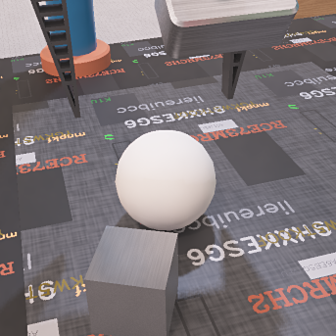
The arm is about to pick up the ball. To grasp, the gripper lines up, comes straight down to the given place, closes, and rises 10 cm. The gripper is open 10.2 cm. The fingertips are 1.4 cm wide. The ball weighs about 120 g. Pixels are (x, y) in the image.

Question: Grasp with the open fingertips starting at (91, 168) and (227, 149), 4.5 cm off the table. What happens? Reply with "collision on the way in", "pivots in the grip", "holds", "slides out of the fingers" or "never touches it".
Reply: holds
